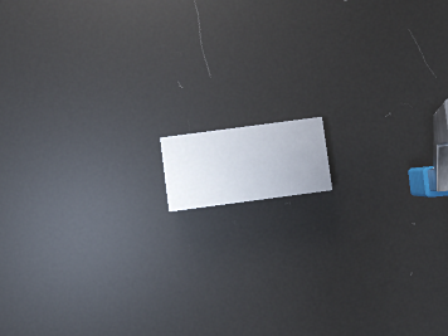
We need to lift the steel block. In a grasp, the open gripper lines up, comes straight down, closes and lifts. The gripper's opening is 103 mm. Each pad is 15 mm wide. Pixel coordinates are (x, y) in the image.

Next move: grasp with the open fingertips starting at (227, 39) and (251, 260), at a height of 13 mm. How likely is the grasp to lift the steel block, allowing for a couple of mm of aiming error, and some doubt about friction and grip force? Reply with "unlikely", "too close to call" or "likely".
likely
